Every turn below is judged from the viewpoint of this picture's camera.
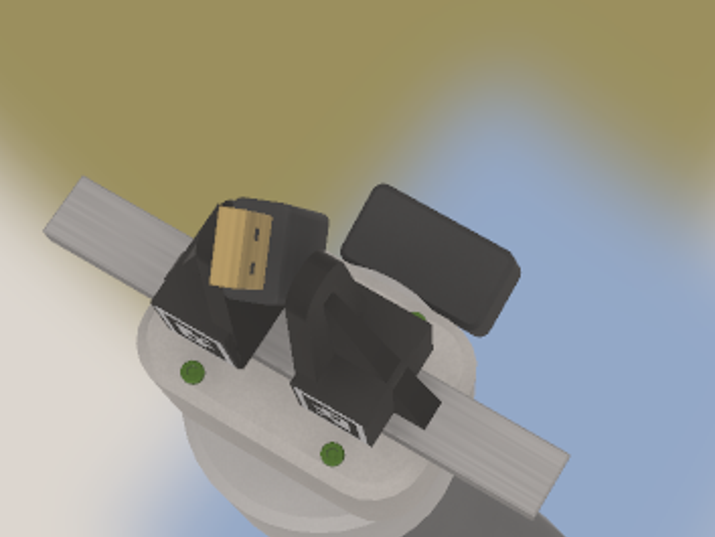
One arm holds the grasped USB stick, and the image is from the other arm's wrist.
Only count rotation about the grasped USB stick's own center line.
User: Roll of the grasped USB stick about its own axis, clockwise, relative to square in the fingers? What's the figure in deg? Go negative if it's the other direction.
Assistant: -20
